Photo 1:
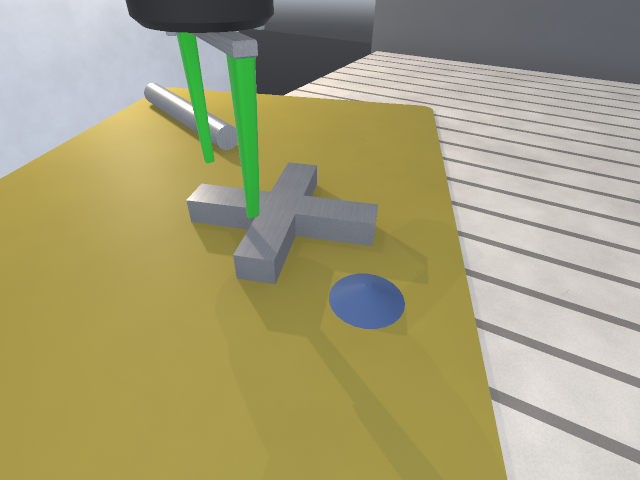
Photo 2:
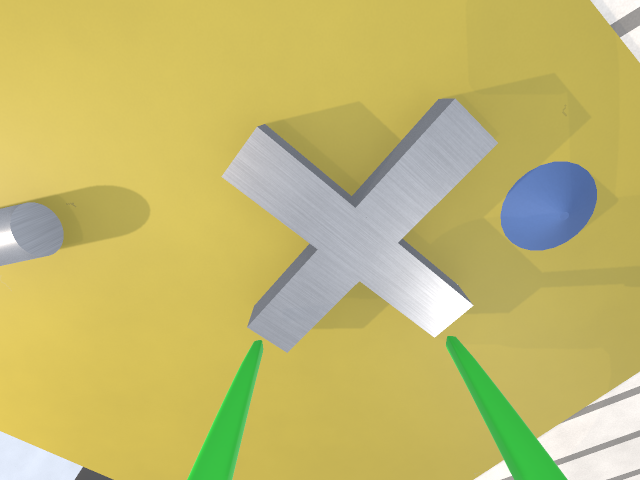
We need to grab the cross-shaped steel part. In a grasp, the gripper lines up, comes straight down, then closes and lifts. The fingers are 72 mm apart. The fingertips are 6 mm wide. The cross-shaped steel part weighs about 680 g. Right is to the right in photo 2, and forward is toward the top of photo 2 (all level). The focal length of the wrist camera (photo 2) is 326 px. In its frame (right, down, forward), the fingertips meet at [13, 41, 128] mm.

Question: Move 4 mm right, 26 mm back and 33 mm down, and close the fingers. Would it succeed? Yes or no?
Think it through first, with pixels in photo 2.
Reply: Open fingertips: [285, 341] and [424, 338]
Their height above the table: 3 mm
Way in: clear.
Between the pads: nothing. They close 2 mm to the side of it.
Answer: No

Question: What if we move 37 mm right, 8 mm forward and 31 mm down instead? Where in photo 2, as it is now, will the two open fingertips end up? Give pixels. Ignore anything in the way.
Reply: [350, 286] and [504, 282]

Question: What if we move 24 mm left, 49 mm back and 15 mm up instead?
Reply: [207, 465] and [382, 462]

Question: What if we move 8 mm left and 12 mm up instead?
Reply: [234, 368] and [435, 363]

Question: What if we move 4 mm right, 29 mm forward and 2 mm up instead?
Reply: [268, 285] and [473, 280]
